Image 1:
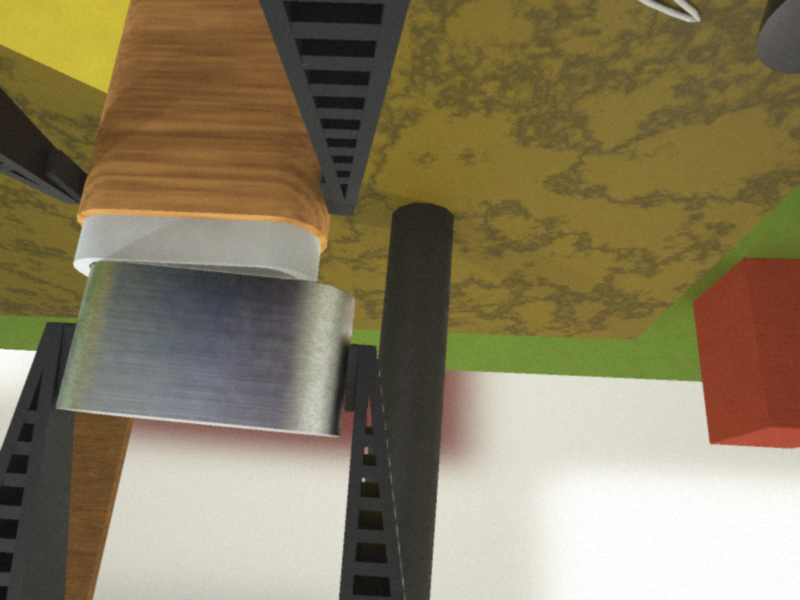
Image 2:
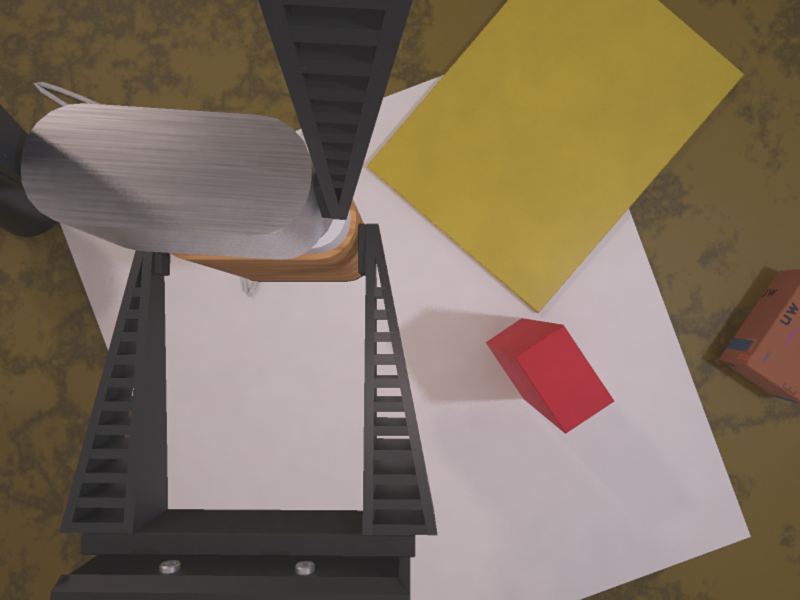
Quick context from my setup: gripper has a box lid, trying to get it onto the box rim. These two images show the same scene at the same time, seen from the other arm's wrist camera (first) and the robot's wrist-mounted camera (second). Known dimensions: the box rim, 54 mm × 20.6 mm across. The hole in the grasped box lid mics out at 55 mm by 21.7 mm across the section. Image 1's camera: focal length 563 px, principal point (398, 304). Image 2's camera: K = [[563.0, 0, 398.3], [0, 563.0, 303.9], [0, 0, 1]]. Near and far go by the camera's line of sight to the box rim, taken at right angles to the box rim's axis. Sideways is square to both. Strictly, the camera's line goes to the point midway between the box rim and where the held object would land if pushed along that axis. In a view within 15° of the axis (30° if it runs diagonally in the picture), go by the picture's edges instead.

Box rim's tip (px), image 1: (198, 278)
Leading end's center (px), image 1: (227, 287)
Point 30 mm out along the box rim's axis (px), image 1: (175, 411)
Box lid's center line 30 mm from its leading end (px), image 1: (203, 421)
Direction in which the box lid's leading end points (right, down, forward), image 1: [0.09, -0.96, 0.26]
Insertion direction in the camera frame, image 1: [0.05, -0.95, 0.30]
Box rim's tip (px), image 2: (242, 209)
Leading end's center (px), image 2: (213, 207)
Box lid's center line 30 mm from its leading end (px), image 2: (167, 169)
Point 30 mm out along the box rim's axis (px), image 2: (198, 178)
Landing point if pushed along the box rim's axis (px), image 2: (215, 208)
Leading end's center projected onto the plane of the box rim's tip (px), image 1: (228, 280)
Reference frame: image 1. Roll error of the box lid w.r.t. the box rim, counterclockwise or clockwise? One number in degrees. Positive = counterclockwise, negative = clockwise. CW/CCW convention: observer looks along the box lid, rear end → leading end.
-3
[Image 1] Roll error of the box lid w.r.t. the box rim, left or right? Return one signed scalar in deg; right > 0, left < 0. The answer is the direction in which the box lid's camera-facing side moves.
3
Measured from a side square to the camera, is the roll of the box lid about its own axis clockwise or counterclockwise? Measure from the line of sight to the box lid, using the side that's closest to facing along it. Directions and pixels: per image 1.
Counterclockwise
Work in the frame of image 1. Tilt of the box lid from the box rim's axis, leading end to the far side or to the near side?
Near side
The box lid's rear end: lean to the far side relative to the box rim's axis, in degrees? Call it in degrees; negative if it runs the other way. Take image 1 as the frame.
3
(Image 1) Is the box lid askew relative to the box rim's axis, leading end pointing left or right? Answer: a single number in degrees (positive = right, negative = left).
1
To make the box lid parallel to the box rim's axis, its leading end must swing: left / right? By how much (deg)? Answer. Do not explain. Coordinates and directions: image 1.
Left, 1 degree
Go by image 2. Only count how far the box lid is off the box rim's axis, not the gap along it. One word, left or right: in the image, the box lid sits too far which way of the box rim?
left
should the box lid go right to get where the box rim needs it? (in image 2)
yes
